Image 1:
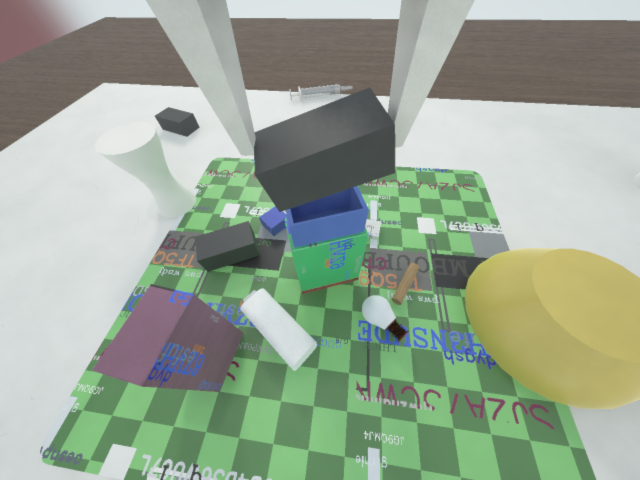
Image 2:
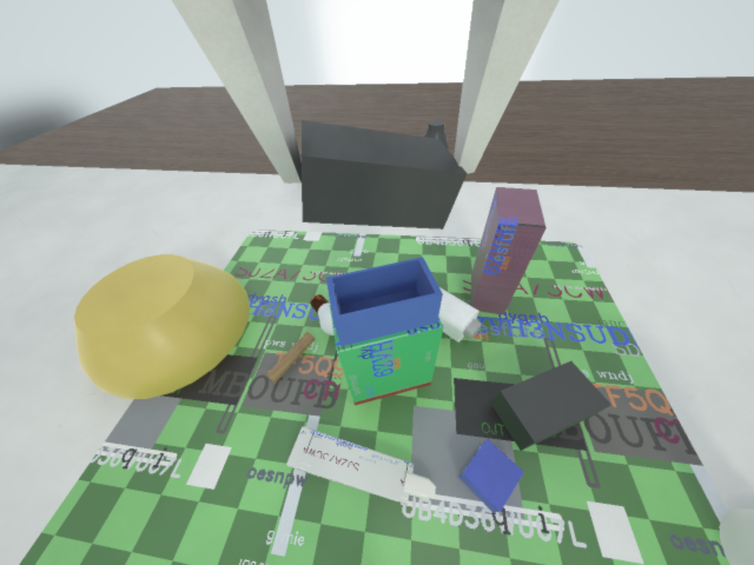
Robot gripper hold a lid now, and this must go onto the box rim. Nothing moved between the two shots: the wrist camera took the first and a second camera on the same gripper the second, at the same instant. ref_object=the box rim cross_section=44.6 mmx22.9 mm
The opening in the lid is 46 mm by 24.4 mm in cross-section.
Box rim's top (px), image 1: (324, 202)
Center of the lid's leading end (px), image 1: (329, 172)
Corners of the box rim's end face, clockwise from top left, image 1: (282, 196), (355, 181), (368, 209), (289, 226)
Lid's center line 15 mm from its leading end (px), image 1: (319, 142)
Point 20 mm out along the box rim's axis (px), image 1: (323, 174)
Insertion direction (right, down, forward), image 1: [0.04, 0.56, 0.83]
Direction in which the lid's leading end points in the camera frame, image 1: [0.27, 0.51, 0.81]
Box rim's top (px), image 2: (381, 285)
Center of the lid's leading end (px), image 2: (370, 204)
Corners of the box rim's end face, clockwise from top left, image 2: (325, 277), (423, 256), (442, 294), (332, 319)
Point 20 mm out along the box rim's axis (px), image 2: (379, 249)
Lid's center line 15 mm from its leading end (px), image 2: (378, 164)
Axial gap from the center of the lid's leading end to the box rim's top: 31.1 mm
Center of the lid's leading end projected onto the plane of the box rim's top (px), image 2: (376, 265)
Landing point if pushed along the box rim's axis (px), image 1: (329, 218)
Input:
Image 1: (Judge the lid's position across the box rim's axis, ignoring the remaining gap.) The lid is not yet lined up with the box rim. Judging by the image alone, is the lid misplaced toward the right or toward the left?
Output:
Toward the right
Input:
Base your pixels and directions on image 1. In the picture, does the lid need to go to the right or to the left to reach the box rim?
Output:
It needs to go to the left.
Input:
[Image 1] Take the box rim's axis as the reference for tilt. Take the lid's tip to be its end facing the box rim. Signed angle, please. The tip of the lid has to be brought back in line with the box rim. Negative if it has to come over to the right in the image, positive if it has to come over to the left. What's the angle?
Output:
14°
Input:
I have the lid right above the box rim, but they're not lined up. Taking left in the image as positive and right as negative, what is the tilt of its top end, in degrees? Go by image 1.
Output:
14°
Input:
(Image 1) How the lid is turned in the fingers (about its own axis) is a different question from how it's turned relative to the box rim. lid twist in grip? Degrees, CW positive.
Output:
-9°
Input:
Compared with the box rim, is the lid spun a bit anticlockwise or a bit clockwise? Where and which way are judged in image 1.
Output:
clockwise
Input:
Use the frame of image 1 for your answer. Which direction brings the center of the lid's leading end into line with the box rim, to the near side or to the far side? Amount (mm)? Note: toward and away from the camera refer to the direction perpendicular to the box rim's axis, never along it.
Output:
Far side, 11.8 mm
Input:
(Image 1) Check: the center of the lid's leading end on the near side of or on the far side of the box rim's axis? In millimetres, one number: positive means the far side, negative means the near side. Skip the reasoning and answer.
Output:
-11.8
